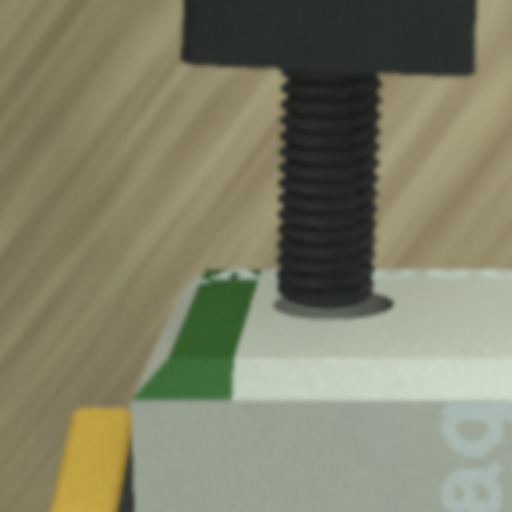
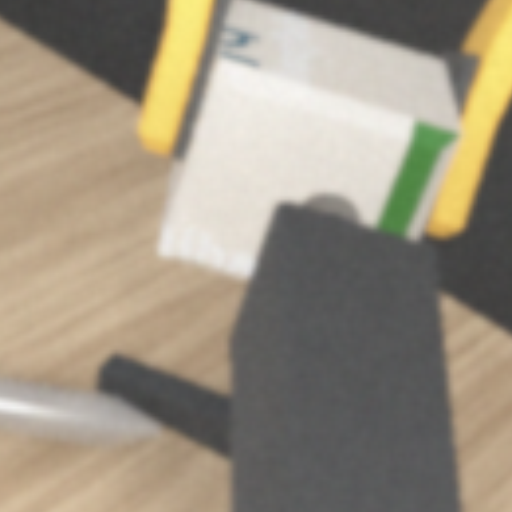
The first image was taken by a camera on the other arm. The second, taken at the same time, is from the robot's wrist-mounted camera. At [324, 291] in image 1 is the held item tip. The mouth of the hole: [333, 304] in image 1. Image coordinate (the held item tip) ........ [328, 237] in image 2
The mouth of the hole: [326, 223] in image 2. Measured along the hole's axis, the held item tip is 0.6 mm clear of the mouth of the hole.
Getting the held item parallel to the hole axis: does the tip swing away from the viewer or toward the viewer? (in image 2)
toward

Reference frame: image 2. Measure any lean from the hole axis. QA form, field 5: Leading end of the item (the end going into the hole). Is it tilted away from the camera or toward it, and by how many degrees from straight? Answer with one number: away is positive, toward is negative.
7°

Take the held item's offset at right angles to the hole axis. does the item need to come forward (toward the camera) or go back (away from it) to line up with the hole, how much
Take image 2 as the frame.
forward, 1.9 mm

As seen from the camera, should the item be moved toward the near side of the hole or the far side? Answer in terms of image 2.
near

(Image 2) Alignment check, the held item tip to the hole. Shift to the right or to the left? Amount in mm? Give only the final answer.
left, 0.1 mm

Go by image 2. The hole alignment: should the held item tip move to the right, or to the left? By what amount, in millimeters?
left, 0.1 mm
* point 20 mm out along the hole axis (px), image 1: [331, 51]
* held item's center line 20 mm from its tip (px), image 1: [332, 46]
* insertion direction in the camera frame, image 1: [0.00, 0.97, 0.23]
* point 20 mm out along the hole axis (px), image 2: [330, 296]
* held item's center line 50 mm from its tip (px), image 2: [337, 407]
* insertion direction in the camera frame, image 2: [0.00, -0.50, 0.87]
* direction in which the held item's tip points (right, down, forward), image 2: [0.01, -0.39, 0.92]
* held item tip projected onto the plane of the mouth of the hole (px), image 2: [328, 235]
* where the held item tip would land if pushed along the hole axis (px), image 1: [325, 298]

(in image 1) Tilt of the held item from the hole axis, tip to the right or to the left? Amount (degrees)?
left, 2°
